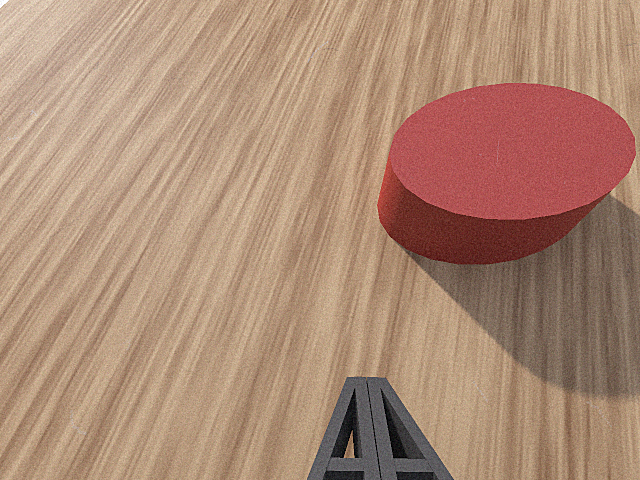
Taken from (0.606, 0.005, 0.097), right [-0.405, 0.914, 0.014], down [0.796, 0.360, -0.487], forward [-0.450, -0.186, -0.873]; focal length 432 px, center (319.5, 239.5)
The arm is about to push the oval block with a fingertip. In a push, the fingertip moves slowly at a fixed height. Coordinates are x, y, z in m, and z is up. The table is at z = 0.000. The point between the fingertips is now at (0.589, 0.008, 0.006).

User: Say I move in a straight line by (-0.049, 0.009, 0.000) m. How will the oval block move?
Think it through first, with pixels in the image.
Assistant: The push goes from (364, 398) to (468, 222).
In the image, it goes mostly up.
The center of mass is at (496, 173). Projected to the push's height, it's at (490, 184).
The push's line passes through the center of mass.
Pushing up, through the center of mass, slides it with almost no turn.
Answer: It slides along with almost no turn.
